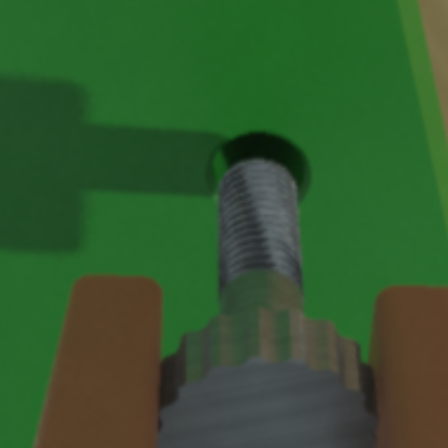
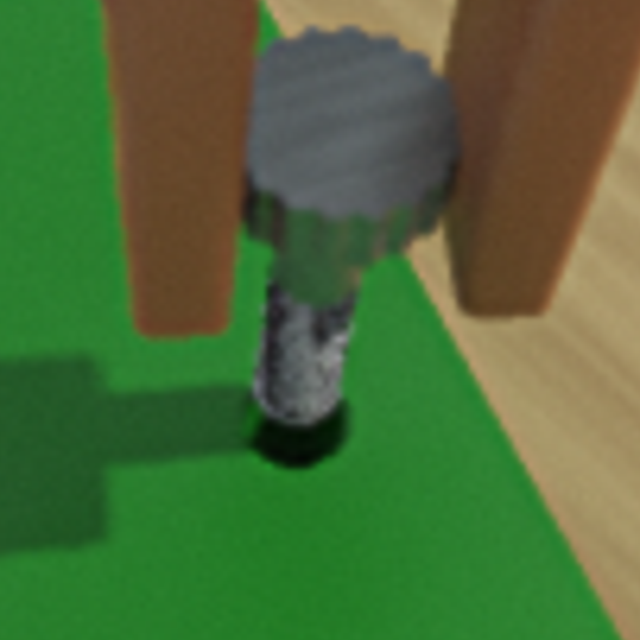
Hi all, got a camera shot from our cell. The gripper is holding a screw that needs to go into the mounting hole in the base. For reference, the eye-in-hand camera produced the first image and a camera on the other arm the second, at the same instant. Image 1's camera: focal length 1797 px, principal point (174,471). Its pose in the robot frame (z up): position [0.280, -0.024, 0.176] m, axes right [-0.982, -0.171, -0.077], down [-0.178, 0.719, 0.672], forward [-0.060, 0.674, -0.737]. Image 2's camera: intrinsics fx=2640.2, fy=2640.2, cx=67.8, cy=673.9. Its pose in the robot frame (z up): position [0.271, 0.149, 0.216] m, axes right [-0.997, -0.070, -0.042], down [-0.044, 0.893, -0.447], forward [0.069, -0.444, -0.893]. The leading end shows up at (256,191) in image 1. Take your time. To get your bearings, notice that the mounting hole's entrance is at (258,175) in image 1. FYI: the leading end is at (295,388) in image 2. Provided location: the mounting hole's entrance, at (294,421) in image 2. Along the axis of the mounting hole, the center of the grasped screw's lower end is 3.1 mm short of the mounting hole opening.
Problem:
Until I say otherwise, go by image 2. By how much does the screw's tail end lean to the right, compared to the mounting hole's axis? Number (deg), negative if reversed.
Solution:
+4
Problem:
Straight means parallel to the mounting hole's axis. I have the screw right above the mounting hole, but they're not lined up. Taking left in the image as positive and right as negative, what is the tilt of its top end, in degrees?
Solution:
-4°
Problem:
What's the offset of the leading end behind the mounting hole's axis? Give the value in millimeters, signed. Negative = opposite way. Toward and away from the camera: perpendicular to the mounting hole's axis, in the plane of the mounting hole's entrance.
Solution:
+1
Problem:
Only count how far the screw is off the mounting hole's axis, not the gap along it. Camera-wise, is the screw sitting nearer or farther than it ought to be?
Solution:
farther
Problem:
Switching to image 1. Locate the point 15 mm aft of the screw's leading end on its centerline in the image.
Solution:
(261,313)
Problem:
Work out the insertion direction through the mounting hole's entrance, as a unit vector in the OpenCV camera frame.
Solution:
[0.08, -0.67, 0.74]
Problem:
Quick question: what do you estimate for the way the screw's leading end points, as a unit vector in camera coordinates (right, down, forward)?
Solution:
[0.01, -0.67, 0.74]
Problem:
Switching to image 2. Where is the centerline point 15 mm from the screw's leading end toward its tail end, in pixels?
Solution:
(318,258)
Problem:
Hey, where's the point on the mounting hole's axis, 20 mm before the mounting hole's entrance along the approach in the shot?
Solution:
(305,251)
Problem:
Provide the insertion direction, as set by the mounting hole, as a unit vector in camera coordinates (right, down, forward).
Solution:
[0.04, 0.45, 0.89]
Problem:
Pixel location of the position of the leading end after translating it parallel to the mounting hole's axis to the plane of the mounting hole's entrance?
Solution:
(293,413)
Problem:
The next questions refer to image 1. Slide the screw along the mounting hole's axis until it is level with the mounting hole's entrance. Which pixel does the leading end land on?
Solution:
(258,167)
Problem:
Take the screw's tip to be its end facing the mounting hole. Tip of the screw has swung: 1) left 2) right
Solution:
1
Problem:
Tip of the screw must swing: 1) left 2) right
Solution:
2
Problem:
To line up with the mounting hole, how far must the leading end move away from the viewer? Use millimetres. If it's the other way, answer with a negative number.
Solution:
+1
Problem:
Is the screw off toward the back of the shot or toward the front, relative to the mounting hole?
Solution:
Toward the front
